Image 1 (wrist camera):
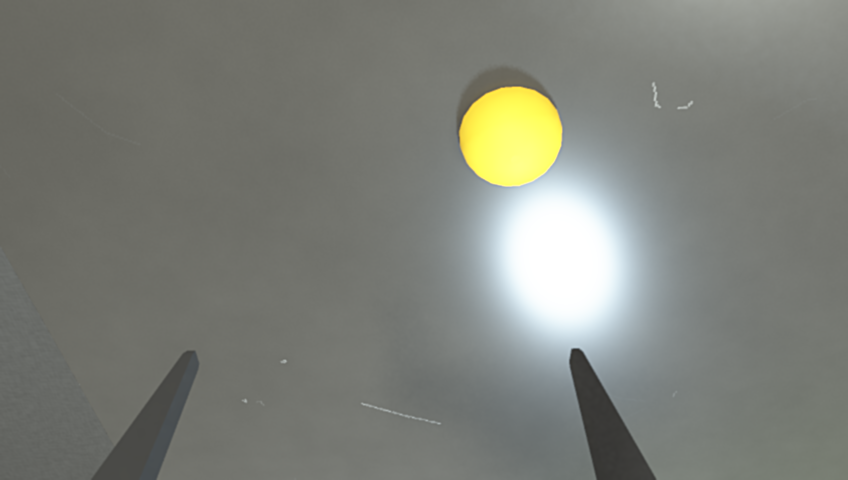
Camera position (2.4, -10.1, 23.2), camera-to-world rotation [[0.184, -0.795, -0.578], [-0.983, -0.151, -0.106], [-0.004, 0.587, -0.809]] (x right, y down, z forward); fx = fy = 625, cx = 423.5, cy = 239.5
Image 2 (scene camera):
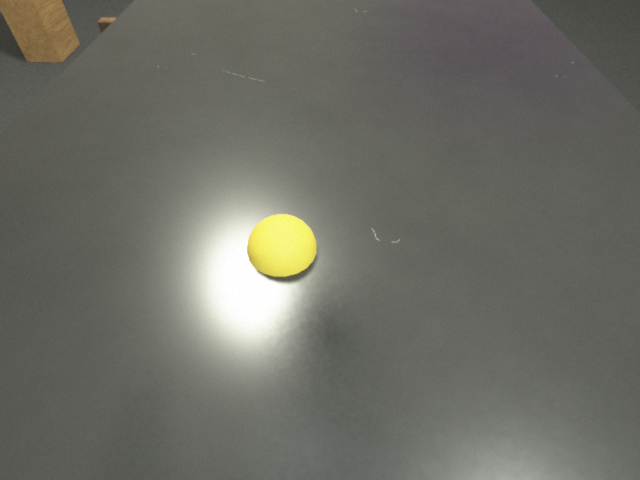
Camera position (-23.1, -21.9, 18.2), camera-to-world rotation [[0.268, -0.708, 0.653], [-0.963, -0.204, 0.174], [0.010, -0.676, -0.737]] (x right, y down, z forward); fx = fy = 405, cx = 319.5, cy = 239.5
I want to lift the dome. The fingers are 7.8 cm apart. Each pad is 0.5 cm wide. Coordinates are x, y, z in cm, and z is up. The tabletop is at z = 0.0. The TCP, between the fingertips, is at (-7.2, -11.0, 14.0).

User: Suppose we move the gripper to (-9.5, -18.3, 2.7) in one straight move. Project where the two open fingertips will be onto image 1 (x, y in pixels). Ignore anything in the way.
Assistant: (475, 205) and (676, 203)

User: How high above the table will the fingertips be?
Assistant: 2.7 cm

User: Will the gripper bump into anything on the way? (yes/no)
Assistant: no
